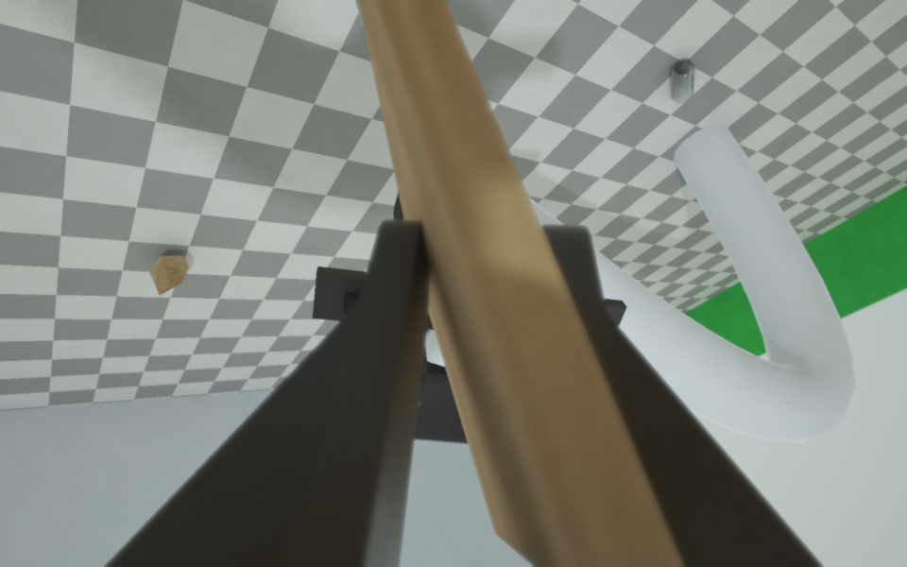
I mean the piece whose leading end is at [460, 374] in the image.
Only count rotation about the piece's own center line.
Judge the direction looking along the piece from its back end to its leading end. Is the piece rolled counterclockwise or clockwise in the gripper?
counterclockwise
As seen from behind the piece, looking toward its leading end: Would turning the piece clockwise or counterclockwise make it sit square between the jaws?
clockwise
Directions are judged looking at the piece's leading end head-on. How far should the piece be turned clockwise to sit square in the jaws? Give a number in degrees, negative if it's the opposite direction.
-20
